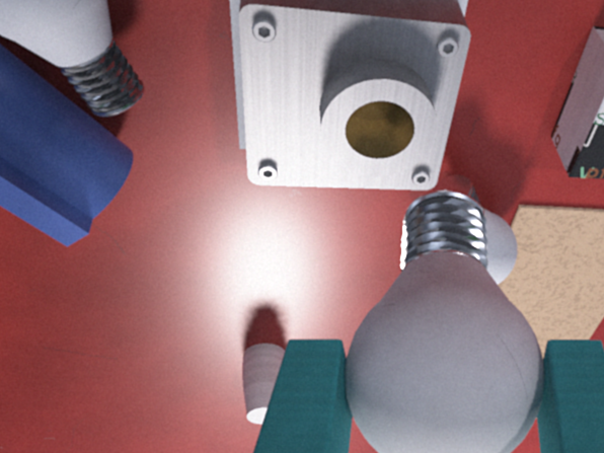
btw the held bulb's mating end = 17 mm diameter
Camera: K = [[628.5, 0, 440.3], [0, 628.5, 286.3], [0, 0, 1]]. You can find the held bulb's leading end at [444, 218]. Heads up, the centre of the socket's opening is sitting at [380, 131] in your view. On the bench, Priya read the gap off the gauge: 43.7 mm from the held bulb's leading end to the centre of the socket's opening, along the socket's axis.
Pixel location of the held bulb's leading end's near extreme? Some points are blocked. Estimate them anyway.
[440, 190]
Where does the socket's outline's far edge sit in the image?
[386, 158]
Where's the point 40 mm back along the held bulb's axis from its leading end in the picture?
[444, 390]
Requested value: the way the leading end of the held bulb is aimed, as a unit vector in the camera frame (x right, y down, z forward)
[0.01, -0.77, 0.63]
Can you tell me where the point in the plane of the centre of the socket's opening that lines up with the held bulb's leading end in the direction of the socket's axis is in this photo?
[415, 95]
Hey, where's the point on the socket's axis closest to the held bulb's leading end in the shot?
[400, 255]
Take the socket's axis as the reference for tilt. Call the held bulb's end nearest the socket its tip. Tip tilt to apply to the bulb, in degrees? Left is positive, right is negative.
+10°
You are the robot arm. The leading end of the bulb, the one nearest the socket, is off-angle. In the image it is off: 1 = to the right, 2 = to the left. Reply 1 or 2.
1
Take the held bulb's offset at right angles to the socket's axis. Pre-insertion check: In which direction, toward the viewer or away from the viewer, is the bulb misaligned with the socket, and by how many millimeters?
Toward the viewer, 8.4 mm
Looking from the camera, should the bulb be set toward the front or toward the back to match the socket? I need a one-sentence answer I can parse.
It should be set toward the back.
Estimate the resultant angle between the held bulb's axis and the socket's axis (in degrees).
10°
